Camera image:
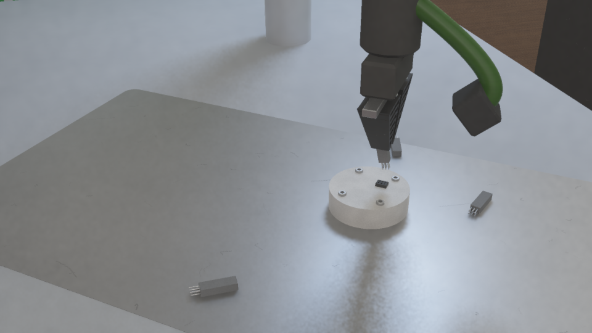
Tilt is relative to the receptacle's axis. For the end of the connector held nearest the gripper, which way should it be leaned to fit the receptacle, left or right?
right
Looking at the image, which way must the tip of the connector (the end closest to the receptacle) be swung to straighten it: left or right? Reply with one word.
left
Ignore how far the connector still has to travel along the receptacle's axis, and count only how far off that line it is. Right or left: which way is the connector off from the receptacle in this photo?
It's off to the right.
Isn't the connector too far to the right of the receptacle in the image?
Yes
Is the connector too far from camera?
Yes
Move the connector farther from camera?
No
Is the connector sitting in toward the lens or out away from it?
out
